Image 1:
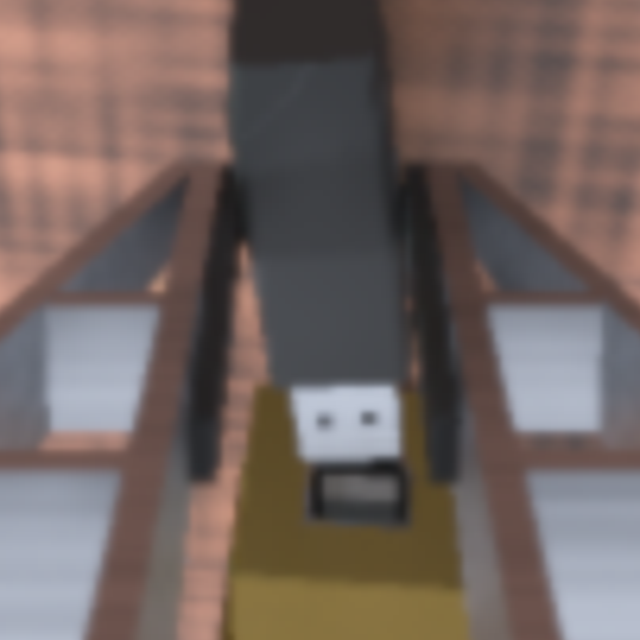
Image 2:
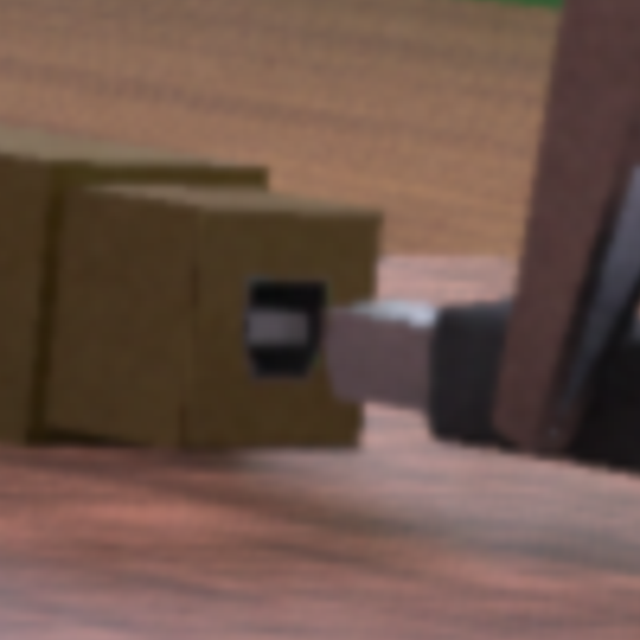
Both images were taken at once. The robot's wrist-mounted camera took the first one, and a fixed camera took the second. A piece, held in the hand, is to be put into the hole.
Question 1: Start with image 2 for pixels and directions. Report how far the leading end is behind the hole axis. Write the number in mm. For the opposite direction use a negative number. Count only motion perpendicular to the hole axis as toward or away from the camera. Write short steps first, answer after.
Image 2: leading end at [358, 349], hole at [284, 329]
Image 1: leading end at [351, 423], hole at [359, 482]
Let g be the gap along the axis, d the offset away from image 2's camera, and s the offset downward in image 2
s ≈ 0.5 mm
In image 2 it looks 6.1 mm out along the axis: 0.69 g + 0.72 d = 6.1
In image 1 it looks -0.8 mm across the axis (right is positive): -0.99 d + 0.16 s = -0.8
Solving: g = 7.9 mm, d = 0.9 mm
So: 0.9
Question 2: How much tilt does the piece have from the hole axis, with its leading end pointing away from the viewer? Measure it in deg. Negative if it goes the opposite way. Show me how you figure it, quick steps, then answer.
Leading end at [358, 349]
20 mm back along its center line: [551, 381]
If it were straight, that would be at [537, 380]
The difference has a component of 14.9 px away from the viewer
At about 9.04 px/mm, that's 14.9 / 9.04 = 1.6 mm
Its back end leans asin(1.6 / 20) = 5° that way, so its leading end points toward the viewer
So: -5
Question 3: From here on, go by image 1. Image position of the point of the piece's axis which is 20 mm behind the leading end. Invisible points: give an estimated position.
[332, 271]
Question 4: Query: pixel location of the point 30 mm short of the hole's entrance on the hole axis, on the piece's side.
[364, 261]
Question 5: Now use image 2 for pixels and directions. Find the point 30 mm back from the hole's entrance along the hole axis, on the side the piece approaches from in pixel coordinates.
[550, 376]
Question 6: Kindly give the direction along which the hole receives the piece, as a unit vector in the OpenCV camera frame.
[-0.59, -0.15, 0.79]
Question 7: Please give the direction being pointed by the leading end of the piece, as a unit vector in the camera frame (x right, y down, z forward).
[-0.66, -0.15, 0.74]
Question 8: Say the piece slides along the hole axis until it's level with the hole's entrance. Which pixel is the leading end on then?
[291, 337]
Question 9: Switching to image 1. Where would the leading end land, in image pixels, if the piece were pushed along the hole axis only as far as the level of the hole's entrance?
[350, 475]
